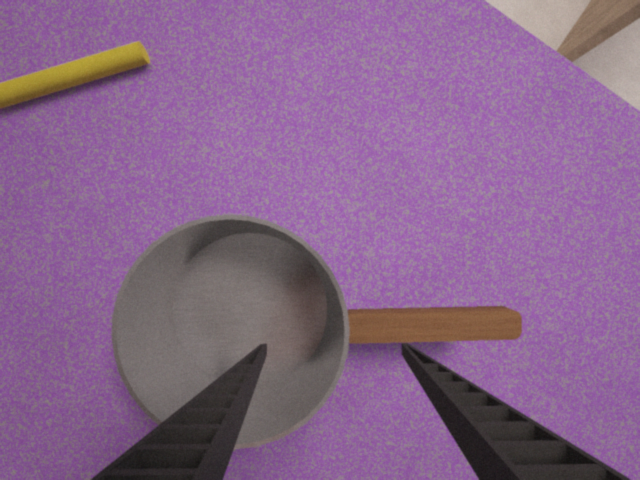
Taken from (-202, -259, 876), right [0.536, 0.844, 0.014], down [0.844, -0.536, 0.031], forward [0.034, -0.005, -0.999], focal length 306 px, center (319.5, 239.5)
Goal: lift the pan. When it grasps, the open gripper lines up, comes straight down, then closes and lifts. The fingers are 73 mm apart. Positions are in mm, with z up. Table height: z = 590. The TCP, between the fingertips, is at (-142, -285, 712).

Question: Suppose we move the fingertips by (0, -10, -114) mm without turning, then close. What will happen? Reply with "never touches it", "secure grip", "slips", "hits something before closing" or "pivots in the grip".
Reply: hits something before closing

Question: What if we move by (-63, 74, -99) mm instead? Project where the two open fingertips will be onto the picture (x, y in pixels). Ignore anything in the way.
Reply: (318, 197) and (403, 197)

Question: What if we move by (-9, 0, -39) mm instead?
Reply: (268, 315) and (378, 315)

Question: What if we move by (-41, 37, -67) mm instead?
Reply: (293, 243) and (389, 243)

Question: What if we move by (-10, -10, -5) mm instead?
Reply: (242, 341) and (373, 340)
